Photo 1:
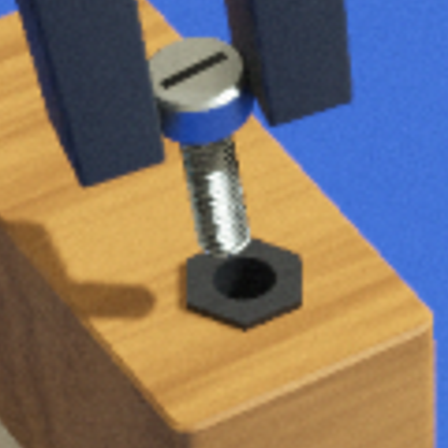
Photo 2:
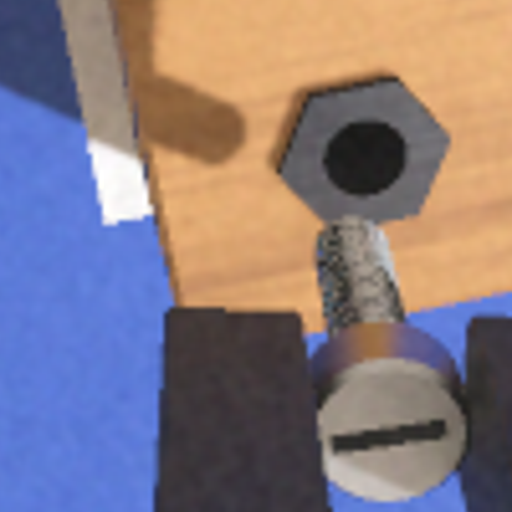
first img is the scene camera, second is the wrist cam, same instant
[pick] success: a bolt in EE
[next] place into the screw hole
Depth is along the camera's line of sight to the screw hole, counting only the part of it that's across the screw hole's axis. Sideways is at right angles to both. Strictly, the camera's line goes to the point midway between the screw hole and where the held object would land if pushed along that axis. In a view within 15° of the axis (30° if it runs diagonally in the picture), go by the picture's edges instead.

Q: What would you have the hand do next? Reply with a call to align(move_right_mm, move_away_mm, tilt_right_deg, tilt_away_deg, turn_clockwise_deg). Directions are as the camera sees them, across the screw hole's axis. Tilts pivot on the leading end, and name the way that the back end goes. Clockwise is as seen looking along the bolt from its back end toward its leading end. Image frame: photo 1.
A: align(2.0, 3.7, 5, 2, 0)
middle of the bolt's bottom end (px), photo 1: (223, 238)
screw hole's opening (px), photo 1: (244, 278)
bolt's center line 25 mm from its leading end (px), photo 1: (193, 70)
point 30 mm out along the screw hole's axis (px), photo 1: (234, 70)
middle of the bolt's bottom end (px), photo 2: (350, 248)
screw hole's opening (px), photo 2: (365, 158)
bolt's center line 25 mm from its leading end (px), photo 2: (388, 436)
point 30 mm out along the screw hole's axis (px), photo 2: (456, 355)
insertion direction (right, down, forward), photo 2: [-0.07, -0.32, 0.94]
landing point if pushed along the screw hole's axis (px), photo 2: (327, 191)
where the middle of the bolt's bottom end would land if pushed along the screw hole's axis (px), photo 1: (227, 302)
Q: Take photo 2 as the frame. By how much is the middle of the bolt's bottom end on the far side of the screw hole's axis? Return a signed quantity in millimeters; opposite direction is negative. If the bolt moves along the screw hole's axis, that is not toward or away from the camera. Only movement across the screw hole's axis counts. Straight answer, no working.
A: 1
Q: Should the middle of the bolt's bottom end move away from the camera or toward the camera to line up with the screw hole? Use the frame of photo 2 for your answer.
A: toward
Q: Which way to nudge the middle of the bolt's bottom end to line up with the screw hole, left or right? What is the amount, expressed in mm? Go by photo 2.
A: right, 4 mm
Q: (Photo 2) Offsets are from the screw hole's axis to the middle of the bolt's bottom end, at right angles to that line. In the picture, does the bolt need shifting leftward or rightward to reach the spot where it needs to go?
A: It needs shifting rightward.
